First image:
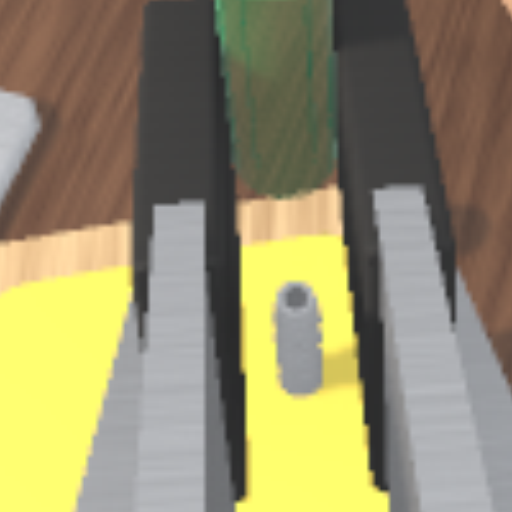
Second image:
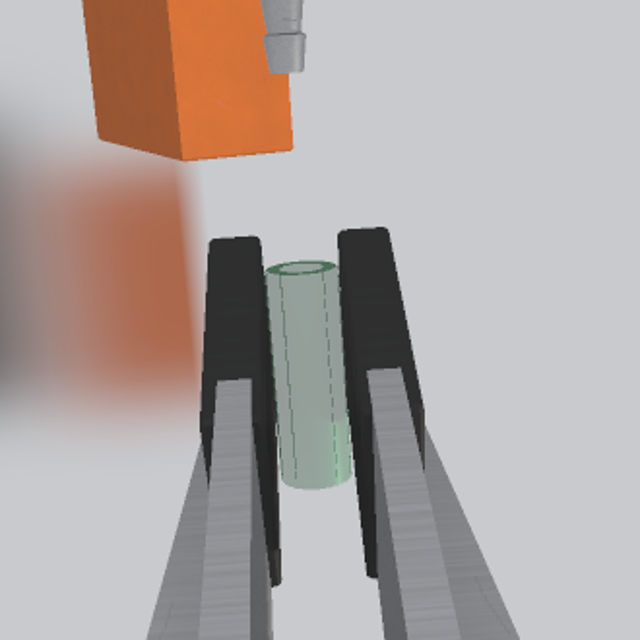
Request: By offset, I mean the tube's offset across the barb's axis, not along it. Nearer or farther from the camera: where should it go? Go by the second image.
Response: nearer
